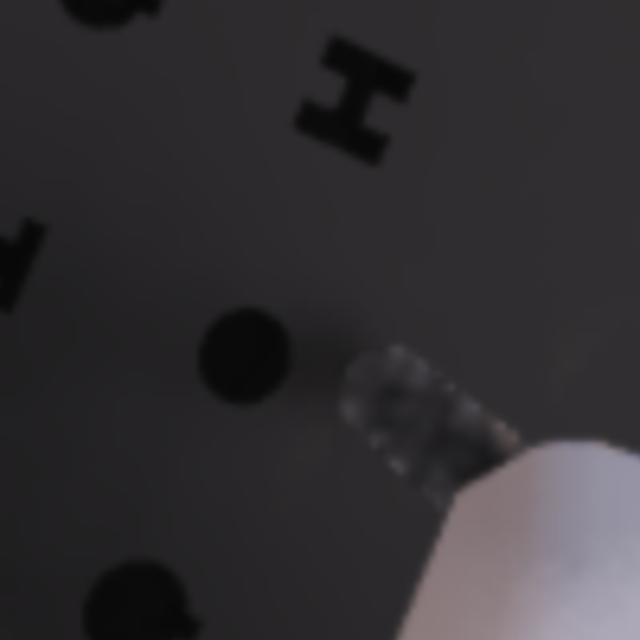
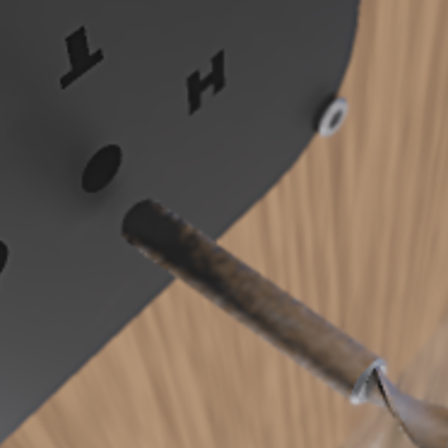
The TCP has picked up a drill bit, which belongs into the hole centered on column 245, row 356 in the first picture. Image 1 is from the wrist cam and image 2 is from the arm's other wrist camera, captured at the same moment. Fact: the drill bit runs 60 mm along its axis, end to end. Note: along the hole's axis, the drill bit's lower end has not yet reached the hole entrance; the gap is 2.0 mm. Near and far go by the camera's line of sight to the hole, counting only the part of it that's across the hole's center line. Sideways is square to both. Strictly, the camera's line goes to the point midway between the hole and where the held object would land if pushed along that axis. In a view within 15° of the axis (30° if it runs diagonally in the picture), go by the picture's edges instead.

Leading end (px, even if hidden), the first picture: (383, 389)
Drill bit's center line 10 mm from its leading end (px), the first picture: (443, 441)
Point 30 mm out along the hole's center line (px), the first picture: (544, 514)
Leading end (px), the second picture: (137, 218)
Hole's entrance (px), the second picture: (102, 168)
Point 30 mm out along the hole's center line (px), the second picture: (396, 369)
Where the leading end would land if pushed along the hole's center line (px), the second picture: (119, 206)
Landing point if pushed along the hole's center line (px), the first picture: (365, 381)
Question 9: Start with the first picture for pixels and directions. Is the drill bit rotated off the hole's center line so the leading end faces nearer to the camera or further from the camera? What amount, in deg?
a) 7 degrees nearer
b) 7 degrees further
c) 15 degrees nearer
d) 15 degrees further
b
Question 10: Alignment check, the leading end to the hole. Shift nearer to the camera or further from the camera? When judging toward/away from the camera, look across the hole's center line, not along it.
Nearer
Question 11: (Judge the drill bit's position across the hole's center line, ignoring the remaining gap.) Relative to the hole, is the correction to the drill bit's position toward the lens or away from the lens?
Toward the lens
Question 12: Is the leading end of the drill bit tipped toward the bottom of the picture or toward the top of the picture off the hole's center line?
Up
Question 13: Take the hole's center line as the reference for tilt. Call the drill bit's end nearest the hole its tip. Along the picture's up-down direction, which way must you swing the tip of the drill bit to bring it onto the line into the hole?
Downward
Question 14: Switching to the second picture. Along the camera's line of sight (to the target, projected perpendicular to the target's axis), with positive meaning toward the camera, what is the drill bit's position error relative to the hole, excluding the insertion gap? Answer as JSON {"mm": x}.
{"mm": -6.0}
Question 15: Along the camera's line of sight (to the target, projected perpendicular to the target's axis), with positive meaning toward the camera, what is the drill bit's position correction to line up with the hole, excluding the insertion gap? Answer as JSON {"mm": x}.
{"mm": 6.0}
